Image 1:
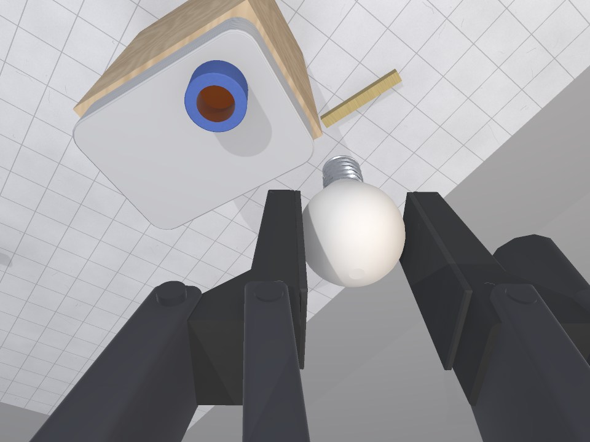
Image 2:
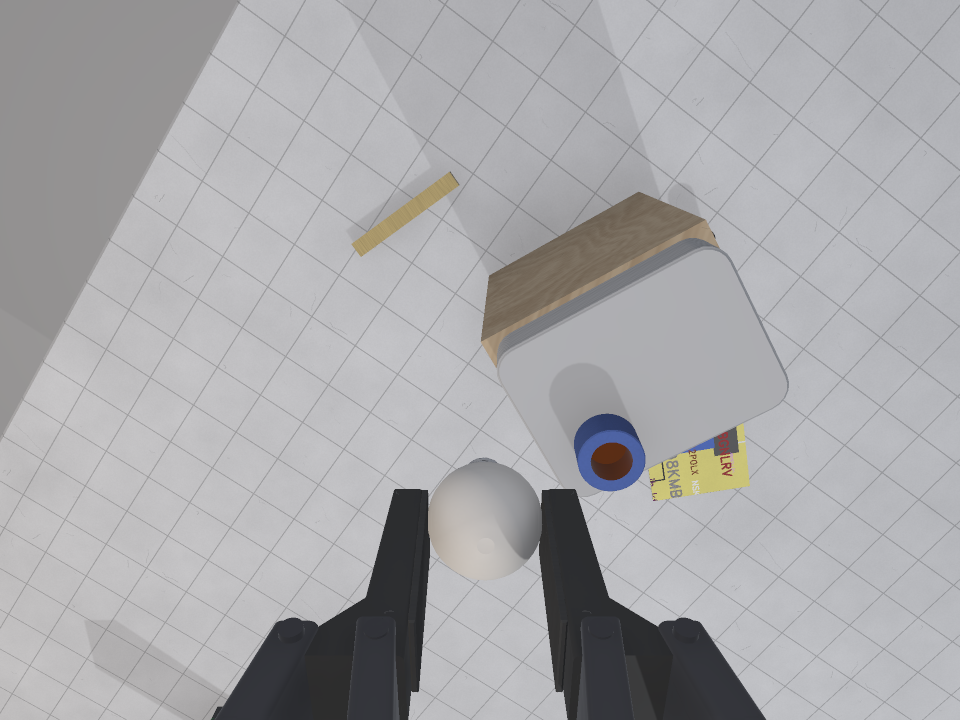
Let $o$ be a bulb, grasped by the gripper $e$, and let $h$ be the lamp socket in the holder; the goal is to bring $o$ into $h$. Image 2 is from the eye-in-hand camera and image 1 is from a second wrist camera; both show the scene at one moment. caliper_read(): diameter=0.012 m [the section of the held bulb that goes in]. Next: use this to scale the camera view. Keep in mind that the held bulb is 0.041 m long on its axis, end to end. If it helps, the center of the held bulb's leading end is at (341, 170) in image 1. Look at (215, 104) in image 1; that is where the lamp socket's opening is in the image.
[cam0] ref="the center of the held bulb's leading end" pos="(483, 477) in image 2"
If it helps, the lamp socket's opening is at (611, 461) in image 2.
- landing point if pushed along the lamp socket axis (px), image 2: (486, 433)
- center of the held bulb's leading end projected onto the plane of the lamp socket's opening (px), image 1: (329, 127)

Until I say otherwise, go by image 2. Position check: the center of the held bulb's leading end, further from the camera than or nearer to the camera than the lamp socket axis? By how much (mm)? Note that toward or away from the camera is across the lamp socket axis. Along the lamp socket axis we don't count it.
nearer, 14.8 mm

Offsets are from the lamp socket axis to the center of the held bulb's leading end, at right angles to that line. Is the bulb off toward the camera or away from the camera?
toward the camera

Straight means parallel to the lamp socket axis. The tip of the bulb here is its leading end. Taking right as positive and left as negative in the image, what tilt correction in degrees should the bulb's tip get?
3°

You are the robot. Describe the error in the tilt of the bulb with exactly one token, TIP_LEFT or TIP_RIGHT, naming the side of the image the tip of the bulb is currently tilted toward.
TIP_LEFT
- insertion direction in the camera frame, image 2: [0.04, -0.29, 0.96]
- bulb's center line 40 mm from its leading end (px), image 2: (485, 543)
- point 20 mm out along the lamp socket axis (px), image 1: (210, 129)

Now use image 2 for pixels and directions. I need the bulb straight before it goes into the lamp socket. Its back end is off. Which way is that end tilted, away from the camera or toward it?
Toward the camera.

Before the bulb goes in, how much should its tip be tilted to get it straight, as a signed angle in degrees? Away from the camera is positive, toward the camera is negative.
-5°
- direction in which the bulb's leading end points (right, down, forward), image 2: [0.00, -0.19, 0.98]
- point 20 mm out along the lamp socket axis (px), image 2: (621, 491)
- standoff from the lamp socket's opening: 30.0 mm
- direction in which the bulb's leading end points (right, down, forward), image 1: [-0.01, -0.67, 0.74]
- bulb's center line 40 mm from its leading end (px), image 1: (356, 269)

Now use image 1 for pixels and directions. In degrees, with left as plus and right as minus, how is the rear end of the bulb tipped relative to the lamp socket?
+3°

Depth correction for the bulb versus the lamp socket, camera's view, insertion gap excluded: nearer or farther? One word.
nearer

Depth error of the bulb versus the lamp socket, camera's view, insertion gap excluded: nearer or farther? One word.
farther
